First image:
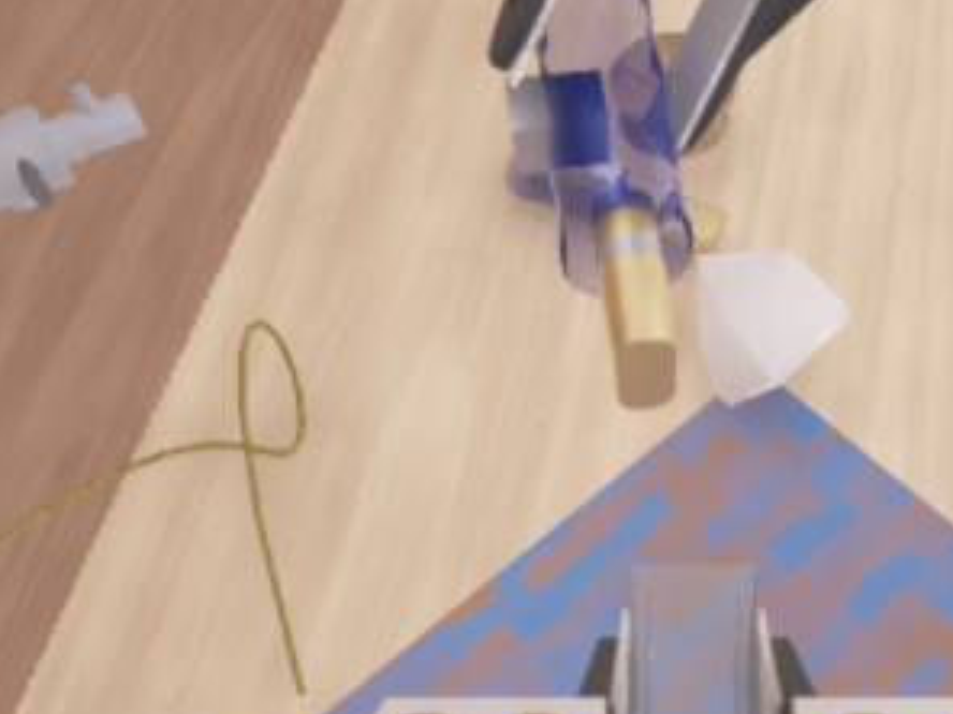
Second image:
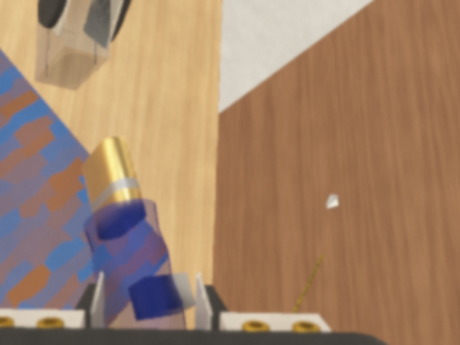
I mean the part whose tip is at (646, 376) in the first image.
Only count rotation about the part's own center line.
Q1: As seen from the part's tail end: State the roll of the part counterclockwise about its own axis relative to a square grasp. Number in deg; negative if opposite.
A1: -29

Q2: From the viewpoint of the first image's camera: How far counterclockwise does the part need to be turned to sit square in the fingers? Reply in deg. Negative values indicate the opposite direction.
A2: -29

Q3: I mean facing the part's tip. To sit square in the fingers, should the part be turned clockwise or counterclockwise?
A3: clockwise
